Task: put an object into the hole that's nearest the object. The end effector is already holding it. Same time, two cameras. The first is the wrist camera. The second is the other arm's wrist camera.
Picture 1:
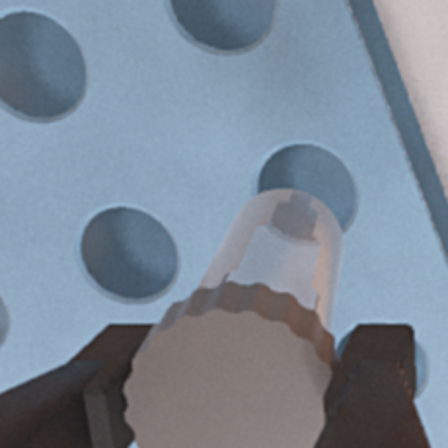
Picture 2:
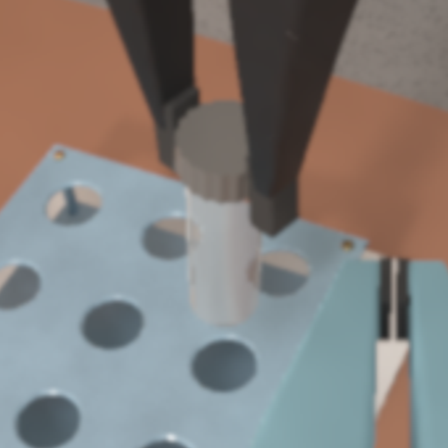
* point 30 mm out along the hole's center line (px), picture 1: (273, 234)
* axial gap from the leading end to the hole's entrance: 35 mm
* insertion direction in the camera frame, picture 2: [0.00, 0.63, 0.78]
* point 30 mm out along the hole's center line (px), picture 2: (216, 304)
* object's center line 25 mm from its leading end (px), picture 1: (272, 288)
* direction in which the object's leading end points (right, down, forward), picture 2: [-0.09, 0.56, 0.82]
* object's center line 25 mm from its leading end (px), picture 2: (224, 247)

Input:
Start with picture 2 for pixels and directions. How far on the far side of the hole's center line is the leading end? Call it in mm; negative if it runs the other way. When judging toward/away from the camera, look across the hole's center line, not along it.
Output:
-3

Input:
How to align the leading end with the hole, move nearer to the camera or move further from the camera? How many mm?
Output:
3 mm further
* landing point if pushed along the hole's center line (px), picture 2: (232, 369)
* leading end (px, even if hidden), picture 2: (224, 299)
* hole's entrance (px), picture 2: (224, 363)

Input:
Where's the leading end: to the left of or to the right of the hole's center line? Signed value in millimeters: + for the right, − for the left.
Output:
2

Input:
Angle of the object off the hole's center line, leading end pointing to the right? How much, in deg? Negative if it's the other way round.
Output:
-4
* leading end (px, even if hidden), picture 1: (287, 242)

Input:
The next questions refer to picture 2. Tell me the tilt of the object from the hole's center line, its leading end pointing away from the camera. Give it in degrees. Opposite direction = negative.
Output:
5

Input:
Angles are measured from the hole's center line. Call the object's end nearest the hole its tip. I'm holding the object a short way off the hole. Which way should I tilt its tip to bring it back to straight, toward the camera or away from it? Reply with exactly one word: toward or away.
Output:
toward
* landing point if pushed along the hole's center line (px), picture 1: (323, 194)
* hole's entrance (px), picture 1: (305, 194)
